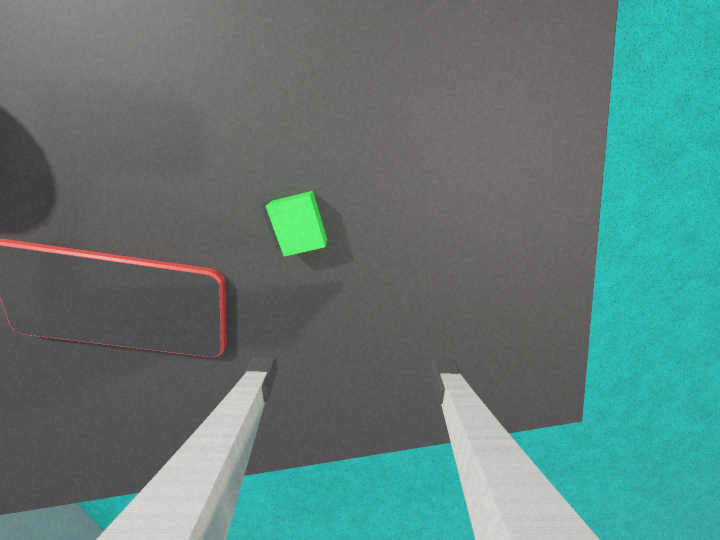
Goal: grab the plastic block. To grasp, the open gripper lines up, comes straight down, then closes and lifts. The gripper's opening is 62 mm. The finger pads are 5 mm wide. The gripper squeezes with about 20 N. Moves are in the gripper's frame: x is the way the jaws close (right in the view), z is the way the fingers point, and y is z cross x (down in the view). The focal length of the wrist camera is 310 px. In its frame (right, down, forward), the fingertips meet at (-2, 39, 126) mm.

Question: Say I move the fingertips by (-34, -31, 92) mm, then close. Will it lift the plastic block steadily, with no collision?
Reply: No.

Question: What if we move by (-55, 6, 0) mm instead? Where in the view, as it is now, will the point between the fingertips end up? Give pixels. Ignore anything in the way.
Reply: (219, 375)
